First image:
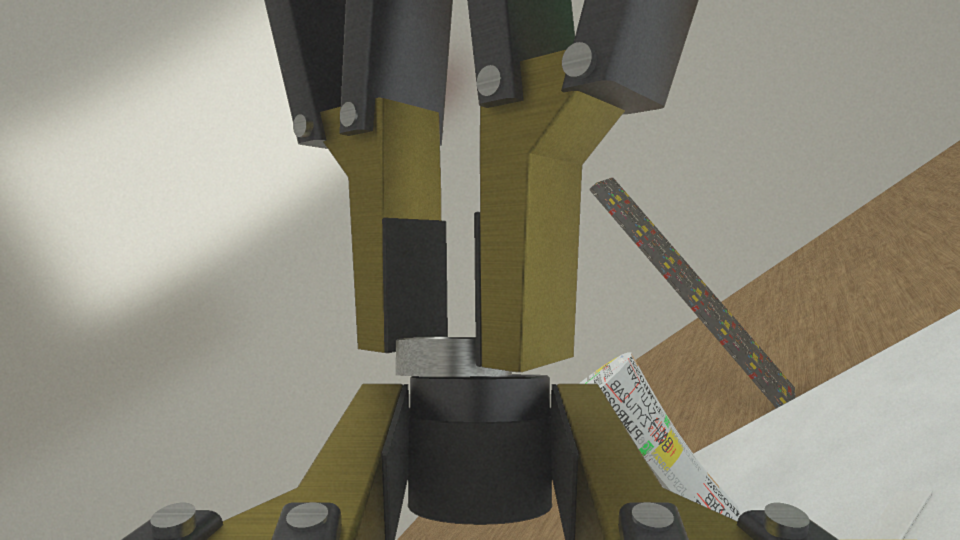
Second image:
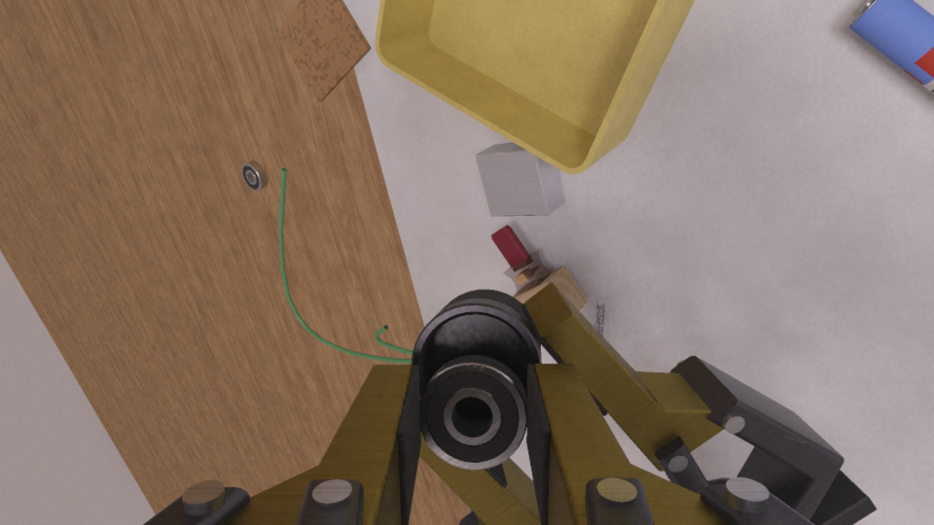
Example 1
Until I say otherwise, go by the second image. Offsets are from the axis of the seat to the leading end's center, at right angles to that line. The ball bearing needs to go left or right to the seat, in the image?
Left
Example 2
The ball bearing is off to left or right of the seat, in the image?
Right
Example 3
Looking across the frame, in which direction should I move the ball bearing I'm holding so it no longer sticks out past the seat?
To the left.
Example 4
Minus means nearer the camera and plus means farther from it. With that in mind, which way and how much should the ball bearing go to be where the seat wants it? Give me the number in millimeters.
-7 mm
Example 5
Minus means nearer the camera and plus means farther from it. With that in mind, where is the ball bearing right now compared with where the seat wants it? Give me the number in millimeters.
+7 mm
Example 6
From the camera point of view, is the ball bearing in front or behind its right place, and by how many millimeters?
Behind, 7 mm
